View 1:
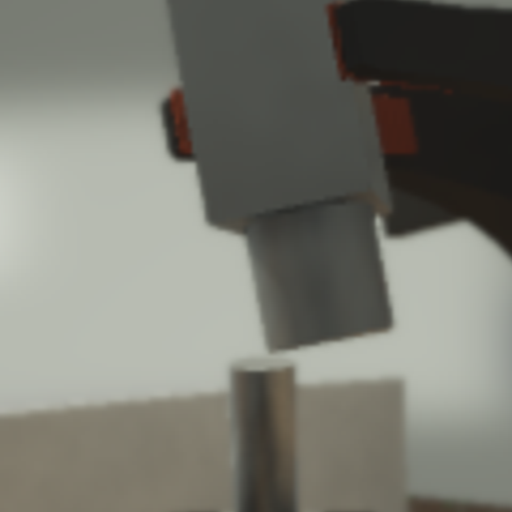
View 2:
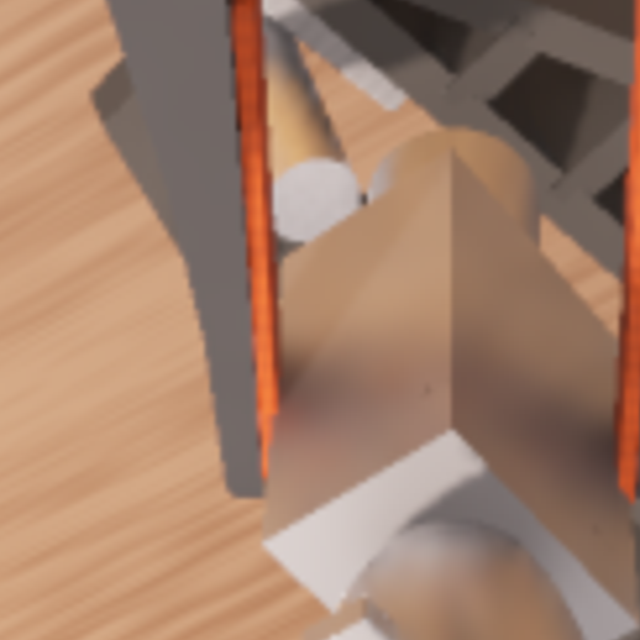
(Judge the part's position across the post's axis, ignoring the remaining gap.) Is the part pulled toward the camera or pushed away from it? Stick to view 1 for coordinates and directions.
pulled
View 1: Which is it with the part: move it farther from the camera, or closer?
Move it farther from the camera, 6.0 mm.
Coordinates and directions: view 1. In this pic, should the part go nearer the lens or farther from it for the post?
Farther
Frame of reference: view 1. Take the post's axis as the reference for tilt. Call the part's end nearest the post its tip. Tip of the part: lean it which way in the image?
Left
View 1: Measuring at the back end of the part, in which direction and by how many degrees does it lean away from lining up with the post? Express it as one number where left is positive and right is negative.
+10°
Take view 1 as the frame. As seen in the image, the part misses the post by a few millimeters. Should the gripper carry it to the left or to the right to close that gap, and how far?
To the left, 6.2 mm
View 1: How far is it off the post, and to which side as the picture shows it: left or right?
6.2 mm to the right
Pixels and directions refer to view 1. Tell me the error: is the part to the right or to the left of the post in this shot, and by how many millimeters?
To the right, 6.2 millimeters
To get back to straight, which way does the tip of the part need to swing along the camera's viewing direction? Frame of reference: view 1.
Away from the camera
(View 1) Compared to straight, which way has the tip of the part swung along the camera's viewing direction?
Toward the camera
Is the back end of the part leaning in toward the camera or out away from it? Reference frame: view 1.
away
